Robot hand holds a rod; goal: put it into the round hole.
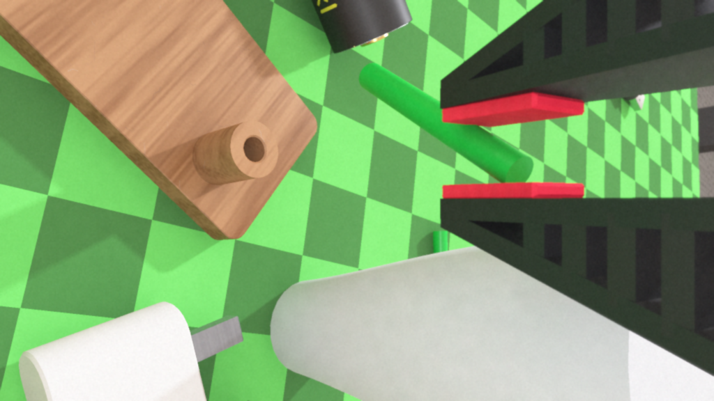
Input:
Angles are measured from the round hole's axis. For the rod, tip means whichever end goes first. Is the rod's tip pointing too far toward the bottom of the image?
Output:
No

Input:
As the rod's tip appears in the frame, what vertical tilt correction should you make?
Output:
Tip tilted down

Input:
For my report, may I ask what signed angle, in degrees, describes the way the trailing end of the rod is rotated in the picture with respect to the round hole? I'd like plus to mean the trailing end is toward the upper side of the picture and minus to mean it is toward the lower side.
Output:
-30°

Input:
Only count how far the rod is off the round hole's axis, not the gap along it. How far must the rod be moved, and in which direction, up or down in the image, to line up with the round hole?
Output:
7.7 mm down

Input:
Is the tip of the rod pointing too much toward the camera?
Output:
No

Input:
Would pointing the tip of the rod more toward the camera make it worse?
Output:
No

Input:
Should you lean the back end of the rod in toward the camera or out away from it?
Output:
away

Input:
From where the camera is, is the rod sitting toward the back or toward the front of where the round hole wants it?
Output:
back
